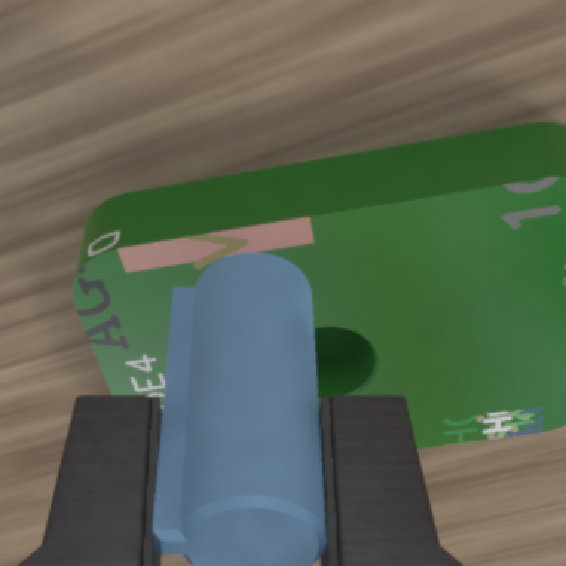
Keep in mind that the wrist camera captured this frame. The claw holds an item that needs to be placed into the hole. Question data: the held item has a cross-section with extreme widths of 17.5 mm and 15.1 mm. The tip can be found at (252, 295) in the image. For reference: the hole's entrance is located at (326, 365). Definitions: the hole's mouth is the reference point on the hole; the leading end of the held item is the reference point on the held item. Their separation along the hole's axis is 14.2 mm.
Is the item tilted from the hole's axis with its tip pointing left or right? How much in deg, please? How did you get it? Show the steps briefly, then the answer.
Tip at (252, 295)
30 mm back along its center line: (252, 476)
If it were straight, that would be at (254, 474)
The difference has a component of 2.4 px left
At about 9.32 px/mm, that's 2.4 / 9.32 = 0.3 mm
Its tail end leans asin(0.3 / 30) = 1° that way, so its tip points right
Answer: 1 degree right
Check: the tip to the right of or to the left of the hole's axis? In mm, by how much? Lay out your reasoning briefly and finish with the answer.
Tip at (252, 295), hole at (326, 365)
Gap along the axis ≈ 14.2 mm
Pushed straight in, it lands at (251, 230)
Its miss has a component of 67.1 px left
Scale that way ≈ 6.79 px/mm
Offset = 67.1 / 6.79 = 9.9 mm
Answer: 9.9 mm left
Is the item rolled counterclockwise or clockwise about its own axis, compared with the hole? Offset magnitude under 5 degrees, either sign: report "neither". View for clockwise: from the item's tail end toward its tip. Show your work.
Across its tip, its midline runs from (190, 295) to (314, 296)
Matched to the hole, that would run from (192, 304) to (314, 286)
So it's rolled about 11° clockwise
Answer: clockwise
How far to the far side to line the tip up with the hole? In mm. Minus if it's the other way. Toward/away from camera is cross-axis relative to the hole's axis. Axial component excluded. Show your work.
Tip at (252, 295), hole at (326, 365)
Gap along the axis ≈ 14.2 mm
Pushed straight in, it lands at (251, 230)
Its miss has a component of 139.4 px to the near side
Scale that way ≈ 5.28 px/mm
Offset = 139.4 / 5.28 = 26.4 mm
Answer: 26.4
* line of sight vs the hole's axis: 43 degrees
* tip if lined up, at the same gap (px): (332, 431)
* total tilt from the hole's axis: 1 degree
